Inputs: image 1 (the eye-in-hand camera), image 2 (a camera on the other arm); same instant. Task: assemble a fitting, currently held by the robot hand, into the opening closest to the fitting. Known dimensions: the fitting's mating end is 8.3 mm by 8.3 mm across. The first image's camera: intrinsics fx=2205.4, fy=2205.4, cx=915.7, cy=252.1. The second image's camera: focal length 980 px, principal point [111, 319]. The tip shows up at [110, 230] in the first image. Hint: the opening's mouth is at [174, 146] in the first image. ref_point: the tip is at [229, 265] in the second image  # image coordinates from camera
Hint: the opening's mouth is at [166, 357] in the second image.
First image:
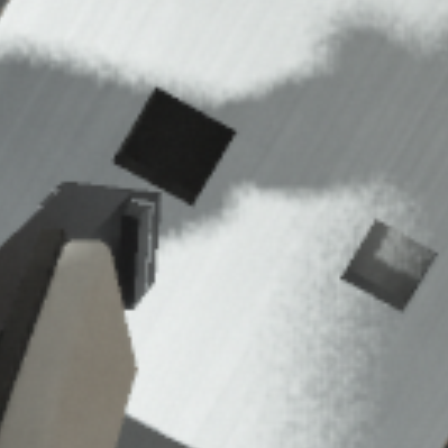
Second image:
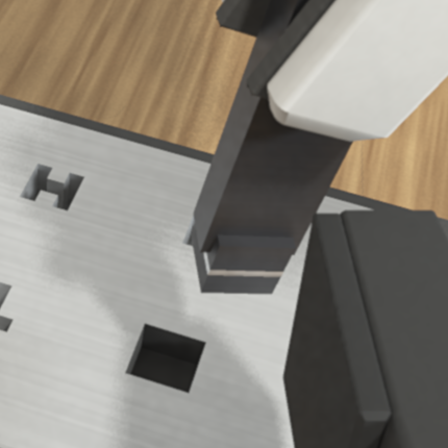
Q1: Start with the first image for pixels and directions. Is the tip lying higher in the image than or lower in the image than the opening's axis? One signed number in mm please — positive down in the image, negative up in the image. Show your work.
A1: Tip at [110, 230], opening at [174, 146]
Gap along the axis ≈ 20.7 mm
Pushed straight in, it lands at [150, 191]
Its miss has a component of 44.2 px down in the image
Scale that way ≈ 10.21 px/mm
Offset = 44.2 / 10.21 = 4.3 mm
Final answer: +4.3
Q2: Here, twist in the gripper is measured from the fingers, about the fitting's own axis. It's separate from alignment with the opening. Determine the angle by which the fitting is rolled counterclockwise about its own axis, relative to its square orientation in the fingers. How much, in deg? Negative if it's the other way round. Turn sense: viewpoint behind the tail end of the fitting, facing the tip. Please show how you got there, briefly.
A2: Across its tip, its midline runs from [64, 225] to [156, 236]
Square in the fingers, that would run from [64, 232] to [156, 229]
So it's rolled about 9° clockwise
Final answer: -9
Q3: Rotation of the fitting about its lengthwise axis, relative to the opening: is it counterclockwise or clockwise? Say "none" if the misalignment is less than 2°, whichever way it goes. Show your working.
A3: Across its tip, its midline runs from [64, 225] to [156, 236]
Matched to the opening, that would run from [69, 208] to [151, 253]
So it's rolled about 24° counterclockwise
Final answer: counterclockwise
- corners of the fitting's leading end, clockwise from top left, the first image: [67, 182], [159, 193], [153, 278], [62, 267]
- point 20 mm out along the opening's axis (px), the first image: [138, 180]
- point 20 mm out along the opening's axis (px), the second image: [186, 258]
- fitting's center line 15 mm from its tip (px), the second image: [269, 175]
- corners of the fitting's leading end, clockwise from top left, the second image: [191, 237], [256, 239], [269, 294], [201, 293]
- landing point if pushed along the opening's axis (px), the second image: [203, 367]
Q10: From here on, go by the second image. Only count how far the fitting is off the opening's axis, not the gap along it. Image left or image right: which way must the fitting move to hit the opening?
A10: Image left
